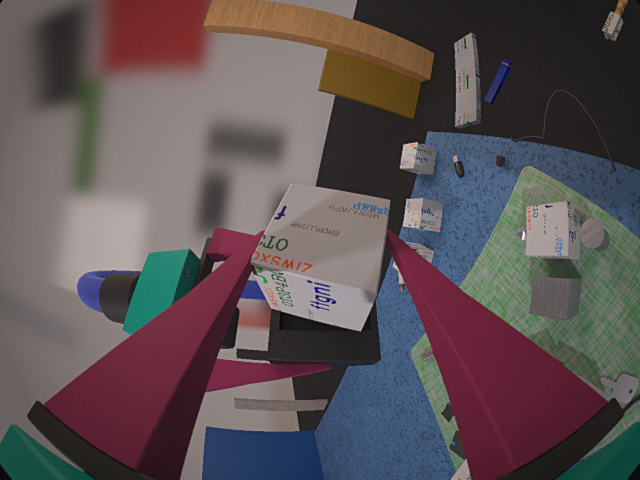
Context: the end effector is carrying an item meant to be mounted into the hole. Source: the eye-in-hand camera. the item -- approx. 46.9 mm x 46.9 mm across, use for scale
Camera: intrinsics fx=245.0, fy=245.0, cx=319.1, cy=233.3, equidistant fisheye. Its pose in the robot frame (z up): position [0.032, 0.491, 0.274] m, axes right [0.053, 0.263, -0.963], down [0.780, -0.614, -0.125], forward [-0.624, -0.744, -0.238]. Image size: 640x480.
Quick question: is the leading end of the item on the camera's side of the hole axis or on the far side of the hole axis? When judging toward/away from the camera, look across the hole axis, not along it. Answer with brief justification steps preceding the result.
Leading end at [326, 281], hole at [325, 289]
Gap along the axis ≈ 22.2 mm
Pushed straight in, it lands at [324, 297]
Its miss has a component of 8.0 px towards the camera
Scale that way ≈ 1.44 px/mm
Offset = 8.0 / 1.44 = 5.6 mm
Final answer: camera's side
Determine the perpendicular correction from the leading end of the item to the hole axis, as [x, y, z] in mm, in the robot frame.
[-5.5, 0.2, -0.8]
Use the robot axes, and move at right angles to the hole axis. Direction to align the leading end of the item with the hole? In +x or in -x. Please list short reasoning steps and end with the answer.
Move right ≈ -0.1 mm, along [0.17, 0.23, -0.96]
Move away from the camera ≈ 5.6 mm, along [-0.99, 0.04, -0.17]
x: -0.1 × 0.17 + 5.6 × -0.99 = -5.6 mm
Final answer: -x
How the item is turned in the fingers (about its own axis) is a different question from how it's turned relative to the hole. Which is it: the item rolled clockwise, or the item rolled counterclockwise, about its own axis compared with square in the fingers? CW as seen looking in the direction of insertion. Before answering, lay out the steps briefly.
Across its leading end, its midline runs from [287, 271] to [367, 290]
Square in the fingers, that would run from [285, 281] to [368, 280]
So it's rolled about 15° clockwise
Final answer: clockwise
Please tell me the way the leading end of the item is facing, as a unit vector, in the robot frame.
[0.00, -0.96, -0.29]
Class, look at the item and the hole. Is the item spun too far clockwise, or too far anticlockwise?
clockwise
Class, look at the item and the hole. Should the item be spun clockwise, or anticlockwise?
anticlockwise
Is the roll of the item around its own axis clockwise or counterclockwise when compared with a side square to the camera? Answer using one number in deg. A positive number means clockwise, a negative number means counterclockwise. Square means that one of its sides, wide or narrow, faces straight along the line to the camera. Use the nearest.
15
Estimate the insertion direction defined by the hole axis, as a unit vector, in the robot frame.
[0.00, -0.97, -0.23]
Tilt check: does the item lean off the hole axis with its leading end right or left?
right
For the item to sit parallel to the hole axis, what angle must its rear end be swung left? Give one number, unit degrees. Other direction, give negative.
-3
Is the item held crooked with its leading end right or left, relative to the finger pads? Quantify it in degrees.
0°
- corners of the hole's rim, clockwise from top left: [285, 253], [364, 254], [371, 330], [278, 329]
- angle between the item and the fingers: 62°
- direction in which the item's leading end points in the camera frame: [0.02, 0.63, 0.78]
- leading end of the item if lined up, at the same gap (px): [327, 272]
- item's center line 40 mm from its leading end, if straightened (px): [332, 235]
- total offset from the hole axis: 5.6 mm
